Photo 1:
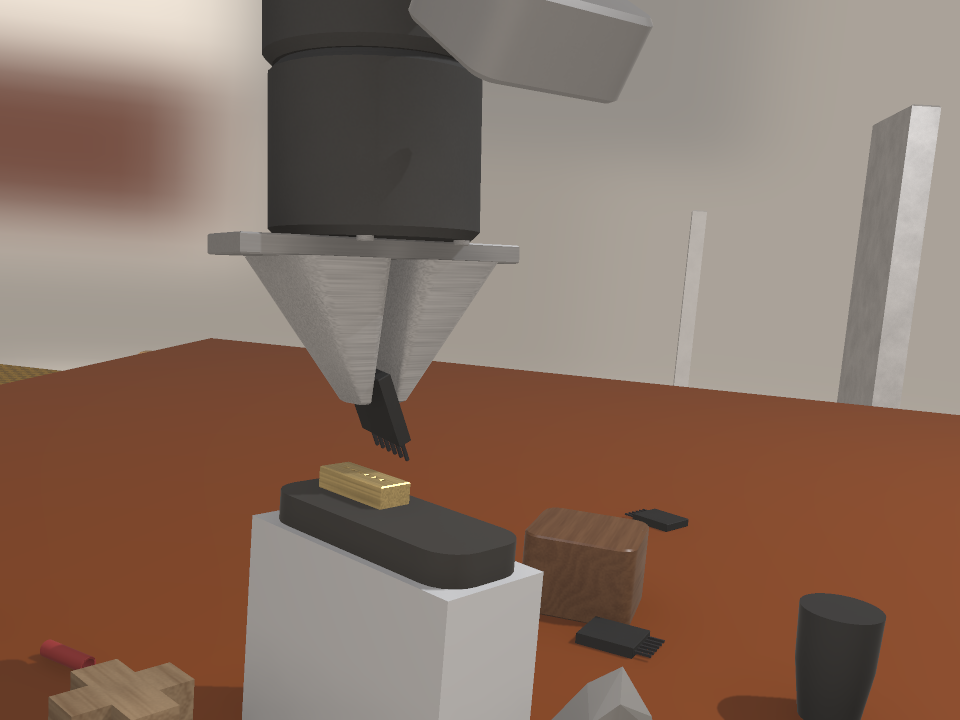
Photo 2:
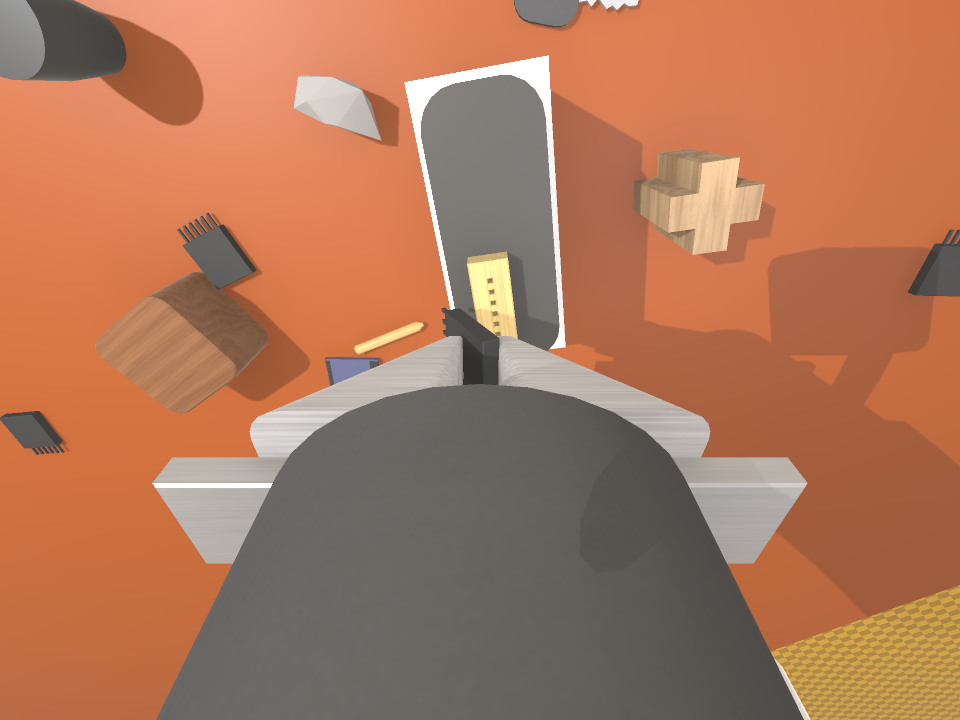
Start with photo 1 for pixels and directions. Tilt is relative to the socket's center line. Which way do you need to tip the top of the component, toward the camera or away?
away
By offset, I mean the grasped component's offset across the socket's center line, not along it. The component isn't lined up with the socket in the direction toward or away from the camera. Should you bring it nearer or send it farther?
Nearer
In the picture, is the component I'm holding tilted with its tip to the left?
No
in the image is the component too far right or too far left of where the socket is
too far right
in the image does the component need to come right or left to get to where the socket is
left
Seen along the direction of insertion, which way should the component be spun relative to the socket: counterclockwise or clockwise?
It should be spun counterclockwise.
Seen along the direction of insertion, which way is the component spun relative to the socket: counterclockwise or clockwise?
It's spun clockwise.
